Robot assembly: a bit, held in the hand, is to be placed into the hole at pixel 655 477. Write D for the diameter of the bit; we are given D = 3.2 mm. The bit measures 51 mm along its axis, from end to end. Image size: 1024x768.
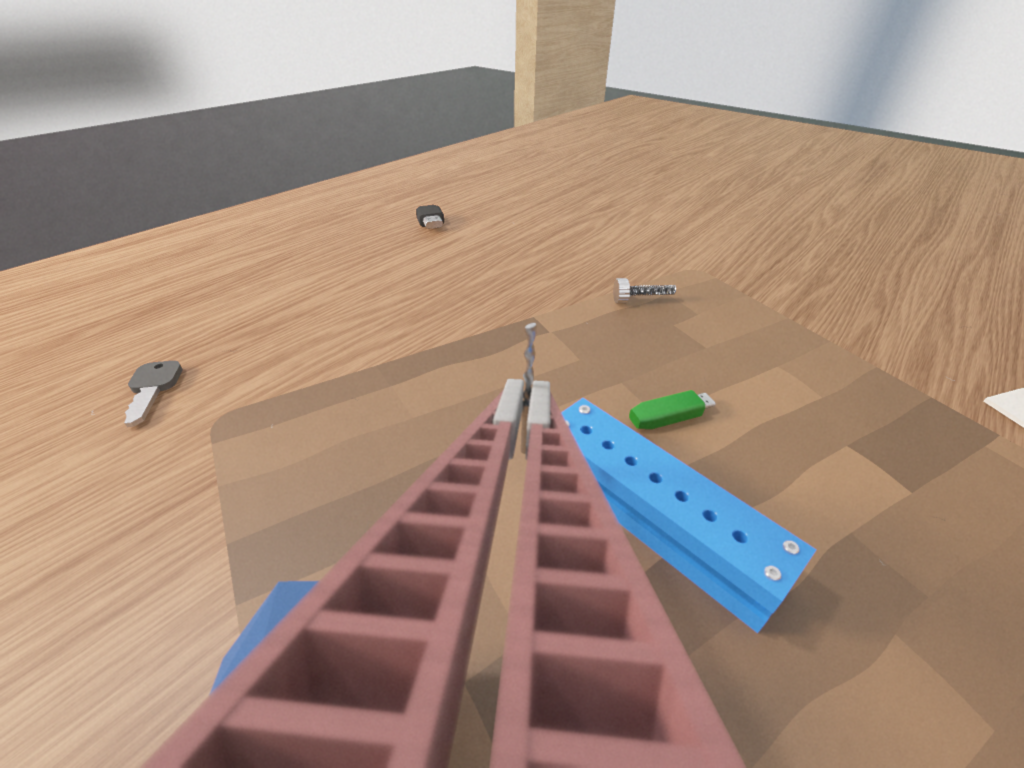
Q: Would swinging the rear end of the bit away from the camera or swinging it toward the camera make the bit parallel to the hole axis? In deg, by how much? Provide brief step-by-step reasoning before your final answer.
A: Leading end at (525, 450)
50 mm back along its center line: (530, 330)
If it were straight, that would be at (530, 323)
The difference has a component of 6.6 px toward the camera
At about 2.24 px/mm, that's 6.6 / 2.24 = 2.9 mm
Its rear end leans asin(2.9 / 50) = 3° that way, so its leading end points away from the camera
Final answer: Away, 3°

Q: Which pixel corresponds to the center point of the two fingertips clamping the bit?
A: (527, 395)

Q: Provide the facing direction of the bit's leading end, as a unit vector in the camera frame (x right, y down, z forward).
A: [-0.01, 0.72, 0.69]

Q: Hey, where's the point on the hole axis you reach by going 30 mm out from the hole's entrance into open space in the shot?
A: (675, 414)

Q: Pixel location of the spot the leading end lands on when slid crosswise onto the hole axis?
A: (662, 457)

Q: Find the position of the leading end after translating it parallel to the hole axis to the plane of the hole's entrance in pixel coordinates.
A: (524, 470)
